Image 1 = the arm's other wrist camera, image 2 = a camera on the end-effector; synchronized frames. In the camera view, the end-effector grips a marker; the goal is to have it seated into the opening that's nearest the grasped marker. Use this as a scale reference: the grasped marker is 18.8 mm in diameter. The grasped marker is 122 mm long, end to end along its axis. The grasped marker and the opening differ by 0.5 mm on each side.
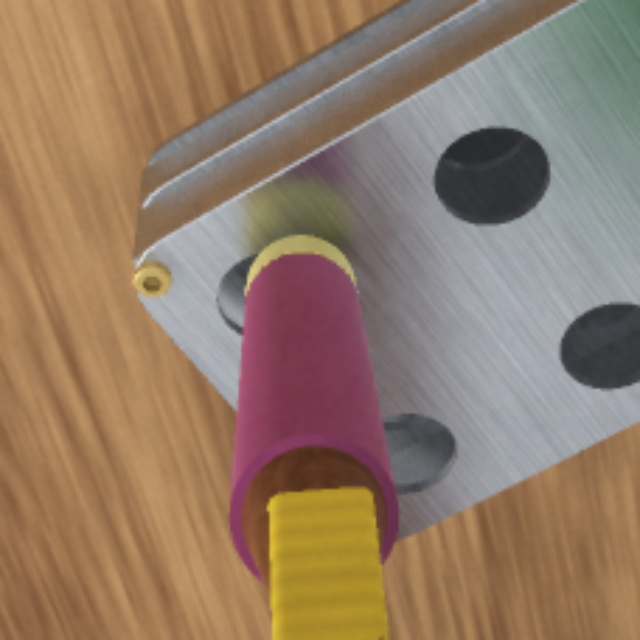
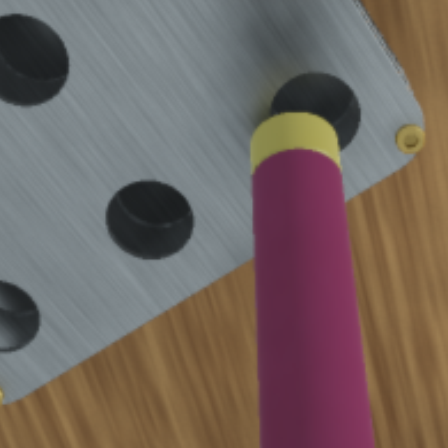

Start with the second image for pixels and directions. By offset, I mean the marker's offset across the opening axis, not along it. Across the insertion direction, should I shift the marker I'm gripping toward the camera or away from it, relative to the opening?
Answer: I should shift it toward the camera.
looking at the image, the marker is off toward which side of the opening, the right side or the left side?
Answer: the left side
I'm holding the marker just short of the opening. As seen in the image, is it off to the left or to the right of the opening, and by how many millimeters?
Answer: To the left, 5 mm
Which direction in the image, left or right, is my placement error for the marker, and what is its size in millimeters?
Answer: Left, 5 mm
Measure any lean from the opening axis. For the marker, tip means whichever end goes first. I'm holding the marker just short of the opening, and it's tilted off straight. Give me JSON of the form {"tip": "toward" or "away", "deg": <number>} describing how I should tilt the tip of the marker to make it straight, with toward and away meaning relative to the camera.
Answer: {"tip": "away", "deg": 21.7}
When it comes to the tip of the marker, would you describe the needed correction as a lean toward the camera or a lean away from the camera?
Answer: Away
